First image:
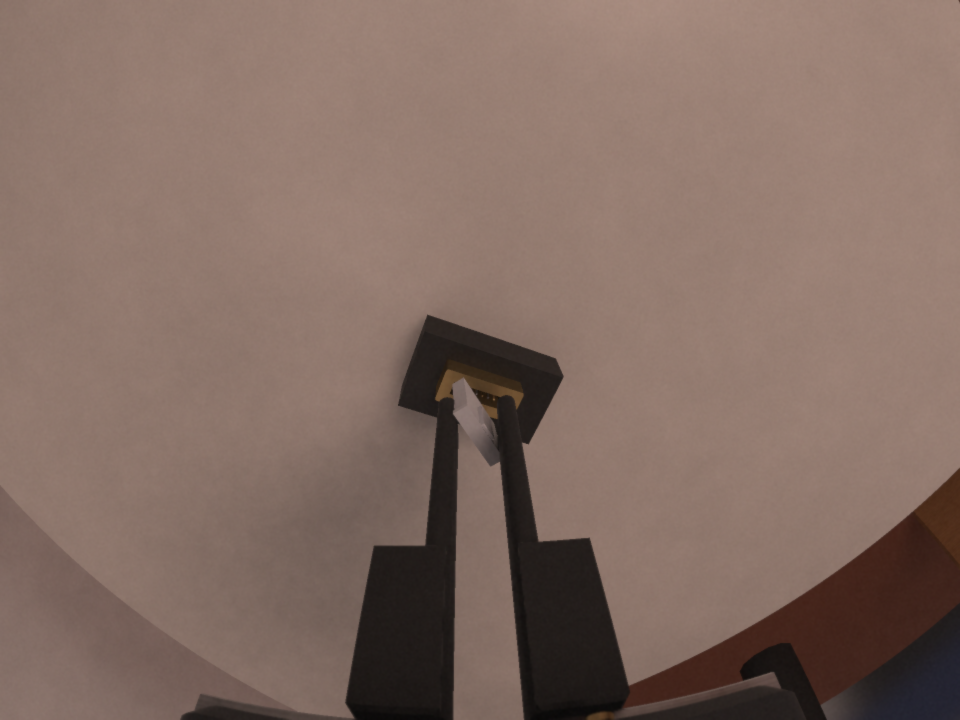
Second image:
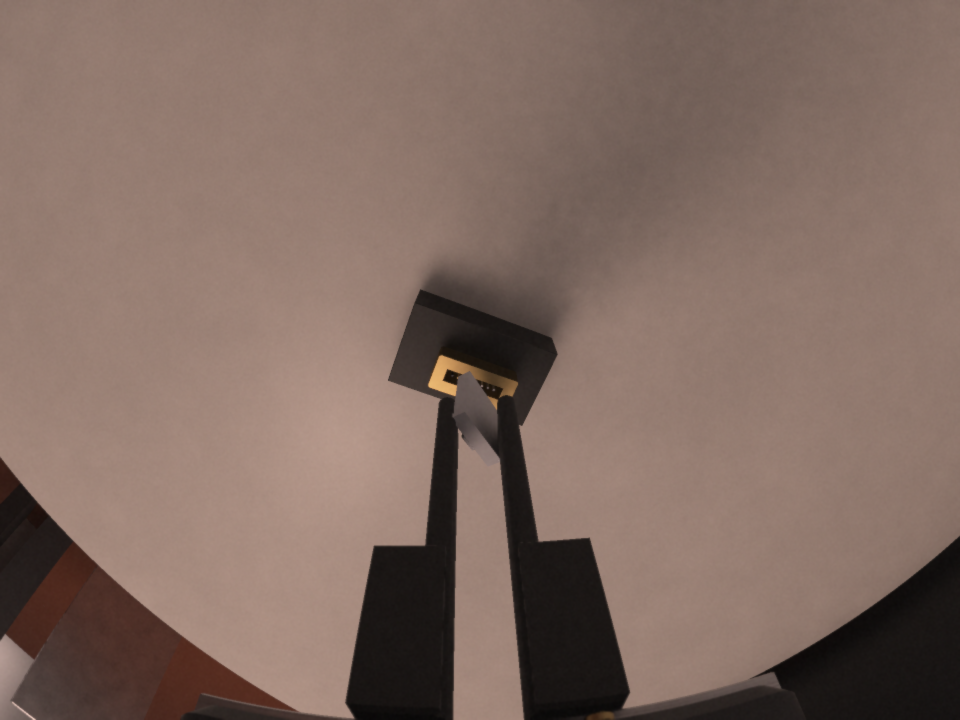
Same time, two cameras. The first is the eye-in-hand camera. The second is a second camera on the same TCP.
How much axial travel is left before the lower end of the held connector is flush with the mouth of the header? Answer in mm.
7.0 mm

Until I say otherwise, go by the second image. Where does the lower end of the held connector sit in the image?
(479, 395)

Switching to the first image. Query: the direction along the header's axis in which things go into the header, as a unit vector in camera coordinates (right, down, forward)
[-0.05, -0.43, 0.90]

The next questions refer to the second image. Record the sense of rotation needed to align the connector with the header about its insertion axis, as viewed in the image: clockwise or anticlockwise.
anticlockwise

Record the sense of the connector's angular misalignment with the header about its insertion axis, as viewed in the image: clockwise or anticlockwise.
clockwise

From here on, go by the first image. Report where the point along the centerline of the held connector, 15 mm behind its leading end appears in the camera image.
(476, 421)

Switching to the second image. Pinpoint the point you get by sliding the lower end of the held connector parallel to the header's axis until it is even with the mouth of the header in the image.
(479, 387)

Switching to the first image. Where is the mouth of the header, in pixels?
(479, 396)

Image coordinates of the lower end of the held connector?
(473, 403)

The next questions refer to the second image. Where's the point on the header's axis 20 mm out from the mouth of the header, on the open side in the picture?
(472, 410)

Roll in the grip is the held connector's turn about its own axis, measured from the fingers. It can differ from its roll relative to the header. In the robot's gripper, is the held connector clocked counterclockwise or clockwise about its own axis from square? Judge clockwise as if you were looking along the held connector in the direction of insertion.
counterclockwise

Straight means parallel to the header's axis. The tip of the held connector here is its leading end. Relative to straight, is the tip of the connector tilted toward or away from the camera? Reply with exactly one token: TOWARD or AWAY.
TOWARD

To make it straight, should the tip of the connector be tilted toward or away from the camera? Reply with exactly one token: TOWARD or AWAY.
AWAY

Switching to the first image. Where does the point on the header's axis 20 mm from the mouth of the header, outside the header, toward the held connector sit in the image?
(482, 424)

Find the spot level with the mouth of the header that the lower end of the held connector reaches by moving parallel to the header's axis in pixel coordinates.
(472, 394)

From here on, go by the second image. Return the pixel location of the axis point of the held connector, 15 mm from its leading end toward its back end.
(478, 419)

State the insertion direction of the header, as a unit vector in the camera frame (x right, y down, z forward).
[0.00, -0.40, 0.91]

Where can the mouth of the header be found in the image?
(473, 384)

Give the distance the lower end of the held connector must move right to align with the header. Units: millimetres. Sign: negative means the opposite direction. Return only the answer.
-2.7

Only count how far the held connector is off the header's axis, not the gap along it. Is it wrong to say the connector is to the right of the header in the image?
No
